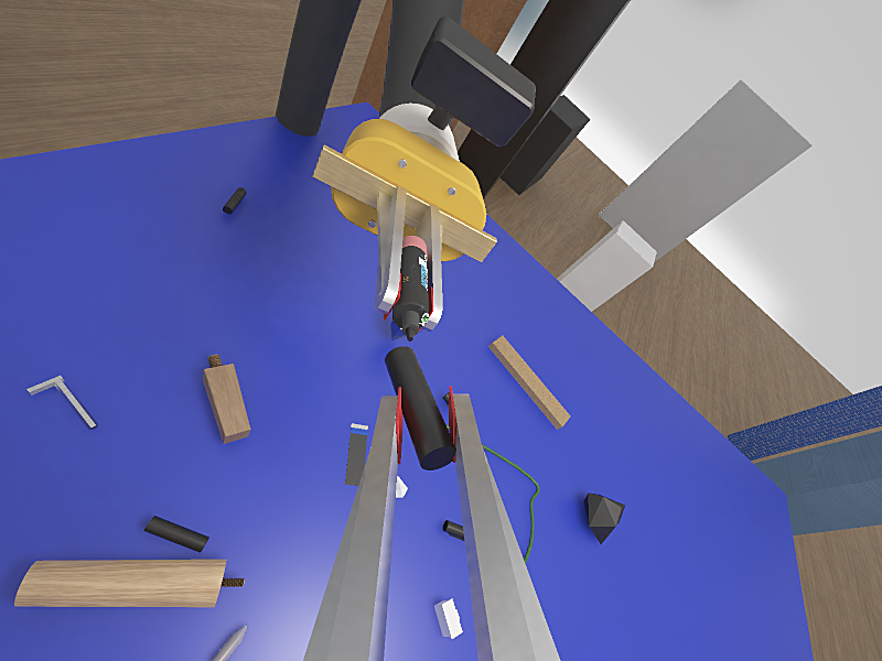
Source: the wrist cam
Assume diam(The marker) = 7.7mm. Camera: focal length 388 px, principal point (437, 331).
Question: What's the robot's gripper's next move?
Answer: Tilt the held marker cap's tail end 17 degrees left, pivoting on its leading end. Move the held marker cap 3.6 mm right and 6.8 mm to the far side. Then push it straight on.
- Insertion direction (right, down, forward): [-0.04, -0.67, 0.74]
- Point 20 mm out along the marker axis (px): (409, 377)
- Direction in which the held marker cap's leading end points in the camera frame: [-0.33, -0.63, 0.70]
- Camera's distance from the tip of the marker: 15.3 cm
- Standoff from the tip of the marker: 16.8 mm
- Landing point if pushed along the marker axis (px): (401, 325)
